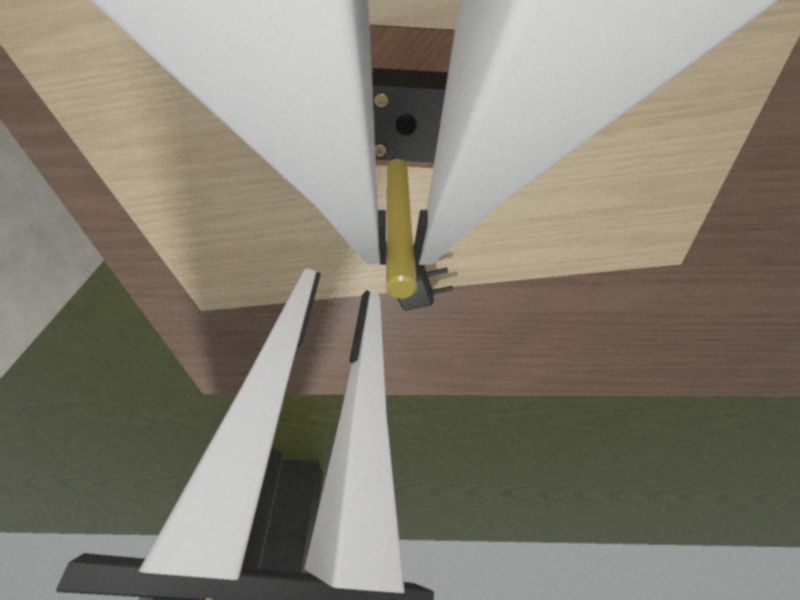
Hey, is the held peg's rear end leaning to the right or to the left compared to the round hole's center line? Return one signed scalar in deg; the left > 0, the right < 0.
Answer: -1
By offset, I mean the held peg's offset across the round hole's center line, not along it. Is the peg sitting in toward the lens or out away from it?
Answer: out
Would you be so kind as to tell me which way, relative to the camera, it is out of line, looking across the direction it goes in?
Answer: Away from the camera
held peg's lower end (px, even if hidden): (397, 168)
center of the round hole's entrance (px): (406, 125)
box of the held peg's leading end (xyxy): [389, 160, 405, 175]
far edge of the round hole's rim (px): (406, 136)
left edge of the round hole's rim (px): (395, 125)
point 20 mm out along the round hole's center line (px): (406, 143)
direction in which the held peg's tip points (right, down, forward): [0.00, -0.72, 0.70]
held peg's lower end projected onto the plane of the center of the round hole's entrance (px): (397, 140)
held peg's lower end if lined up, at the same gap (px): (406, 152)
